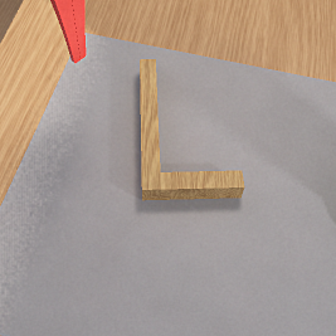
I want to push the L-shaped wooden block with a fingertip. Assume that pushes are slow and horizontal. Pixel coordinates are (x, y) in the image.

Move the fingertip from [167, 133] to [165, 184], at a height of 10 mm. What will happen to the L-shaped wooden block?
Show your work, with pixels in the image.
In the image, it goes mostly down.
The center of mass is at [165, 143].
The push's line passes through the center of mass.
Pushing down, through the center of mass, slides it with almost no turn.
Answer: It slides along with almost no turn.
